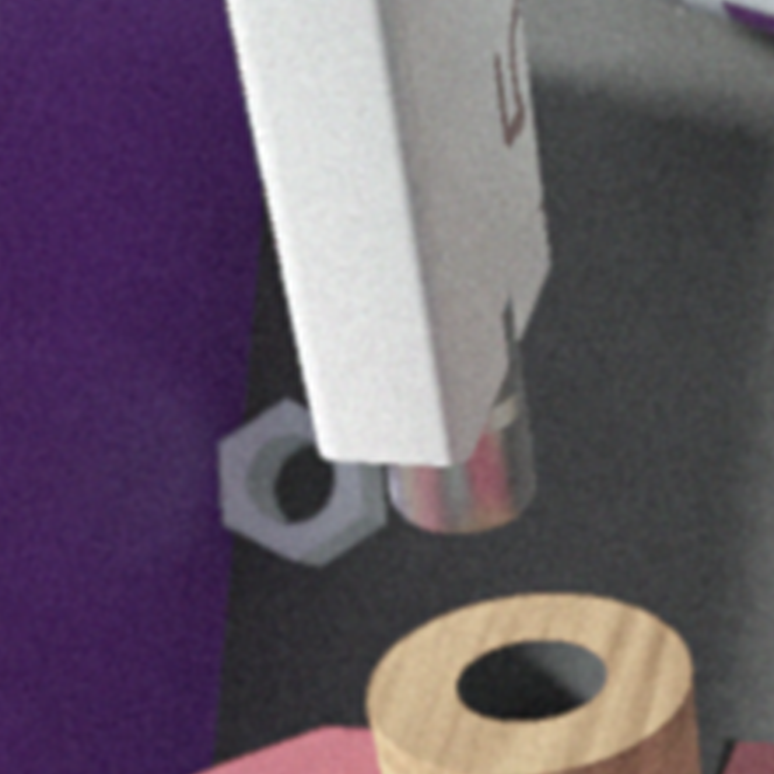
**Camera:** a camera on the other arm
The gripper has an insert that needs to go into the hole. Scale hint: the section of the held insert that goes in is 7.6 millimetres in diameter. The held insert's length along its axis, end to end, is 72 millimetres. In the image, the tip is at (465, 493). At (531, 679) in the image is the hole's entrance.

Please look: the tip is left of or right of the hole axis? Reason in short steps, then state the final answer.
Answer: Tip at (465, 493), hole at (531, 679)
Gap along the axis ≈ 12.3 mm
Pushed straight in, it lands at (494, 679)
Its miss has a component of 36.9 px left
Scale that way ≈ 17.8 px/mm
Offset = 36.9 / 17.8 = 2.1 mm
Answer: Left
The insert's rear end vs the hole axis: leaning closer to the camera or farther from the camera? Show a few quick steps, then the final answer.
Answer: Tip at (465, 493)
20 mm back along its center line: (411, 151)
If it were straight, that would be at (410, 136)
The difference has a component of 13.3 px closer to the camera
At about 7.41 px/mm, that's 13.3 / 7.41 = 1.8 mm
Its rear end leans asin(1.8 / 20) = 5° that way, so its tip points farther from the camera
Answer: Closer
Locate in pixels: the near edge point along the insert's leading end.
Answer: (471, 533)
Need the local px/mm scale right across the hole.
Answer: 17.8
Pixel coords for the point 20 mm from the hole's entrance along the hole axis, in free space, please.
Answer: (487, 366)
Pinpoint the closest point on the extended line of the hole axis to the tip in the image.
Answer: (505, 494)
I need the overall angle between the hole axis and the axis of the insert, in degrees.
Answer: 5°
